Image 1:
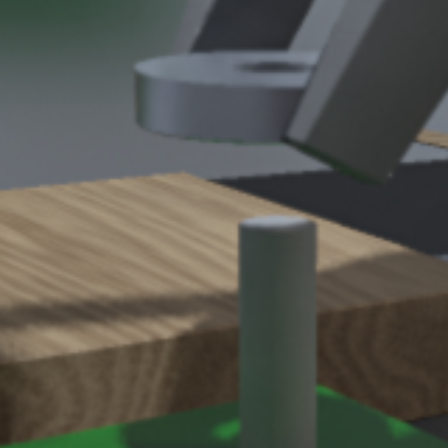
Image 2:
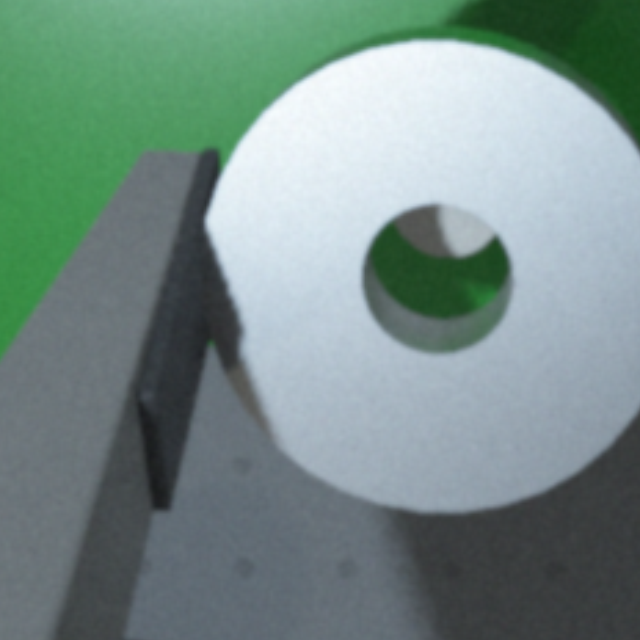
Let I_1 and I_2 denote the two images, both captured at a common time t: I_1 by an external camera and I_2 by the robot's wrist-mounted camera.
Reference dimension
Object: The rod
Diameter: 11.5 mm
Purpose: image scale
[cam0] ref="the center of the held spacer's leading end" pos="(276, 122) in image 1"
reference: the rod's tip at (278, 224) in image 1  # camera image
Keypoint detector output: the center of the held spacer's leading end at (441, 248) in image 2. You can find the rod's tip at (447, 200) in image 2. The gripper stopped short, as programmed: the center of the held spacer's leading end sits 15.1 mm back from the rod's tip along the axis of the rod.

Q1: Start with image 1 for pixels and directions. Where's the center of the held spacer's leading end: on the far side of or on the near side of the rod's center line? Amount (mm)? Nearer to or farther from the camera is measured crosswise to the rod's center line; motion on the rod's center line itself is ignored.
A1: far side, 0.1 mm
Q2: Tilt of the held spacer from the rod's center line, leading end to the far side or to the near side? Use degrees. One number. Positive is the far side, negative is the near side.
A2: -0.2
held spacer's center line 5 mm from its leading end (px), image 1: (276, 87)
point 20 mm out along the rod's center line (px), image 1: (278, 88)
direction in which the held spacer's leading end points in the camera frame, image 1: [-0.02, 0.98, 0.19]
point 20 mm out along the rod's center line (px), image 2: (436, 268)
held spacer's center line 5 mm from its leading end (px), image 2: (438, 267)
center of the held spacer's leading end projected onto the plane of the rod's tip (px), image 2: (449, 199)
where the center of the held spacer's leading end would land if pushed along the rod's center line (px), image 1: (276, 224)
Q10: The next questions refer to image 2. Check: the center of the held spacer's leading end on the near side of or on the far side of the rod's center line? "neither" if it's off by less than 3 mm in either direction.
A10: neither
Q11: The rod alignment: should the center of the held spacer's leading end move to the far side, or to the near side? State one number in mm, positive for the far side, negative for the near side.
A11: 0.2
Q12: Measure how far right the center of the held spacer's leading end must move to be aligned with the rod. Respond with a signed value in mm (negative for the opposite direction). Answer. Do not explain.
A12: -0.1
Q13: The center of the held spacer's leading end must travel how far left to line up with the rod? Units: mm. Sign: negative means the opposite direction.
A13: 0.1
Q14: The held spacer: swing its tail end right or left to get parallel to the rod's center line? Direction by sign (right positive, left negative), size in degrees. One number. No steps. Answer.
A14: -0.2
